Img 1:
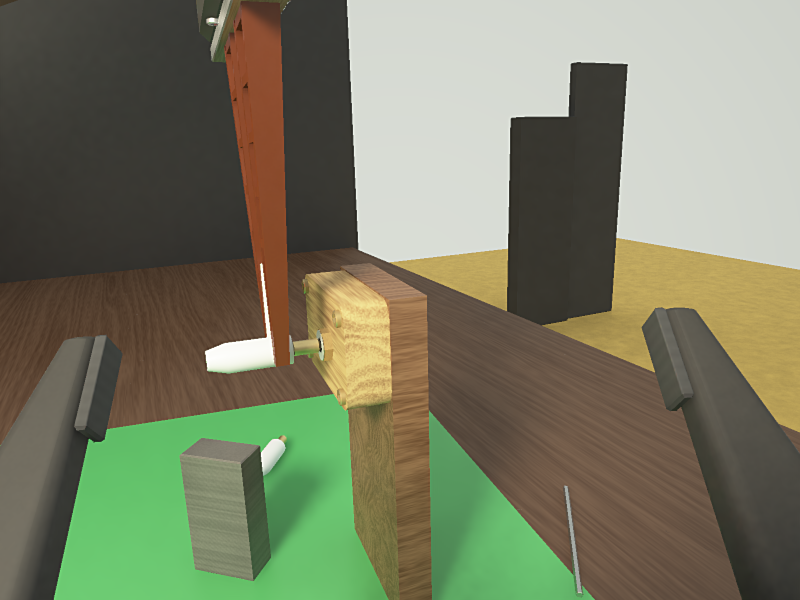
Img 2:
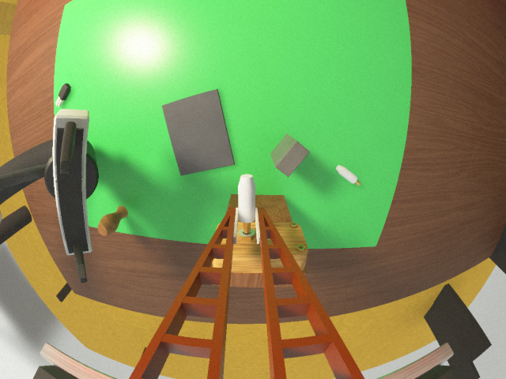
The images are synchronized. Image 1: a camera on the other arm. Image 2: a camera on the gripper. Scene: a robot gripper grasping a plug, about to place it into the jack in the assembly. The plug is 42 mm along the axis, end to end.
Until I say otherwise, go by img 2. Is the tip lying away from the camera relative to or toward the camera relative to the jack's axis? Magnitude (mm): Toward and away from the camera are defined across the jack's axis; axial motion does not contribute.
0.1 mm toward
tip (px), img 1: (319, 345)
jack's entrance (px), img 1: (320, 345)
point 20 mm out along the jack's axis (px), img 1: (267, 352)
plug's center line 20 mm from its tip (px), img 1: (267, 352)
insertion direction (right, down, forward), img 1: [0.94, -0.11, 0.33]
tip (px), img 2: (246, 232)
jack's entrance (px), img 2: (246, 232)
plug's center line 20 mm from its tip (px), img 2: (246, 207)
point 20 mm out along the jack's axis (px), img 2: (246, 207)
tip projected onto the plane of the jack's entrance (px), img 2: (246, 232)
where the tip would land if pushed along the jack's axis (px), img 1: (320, 345)
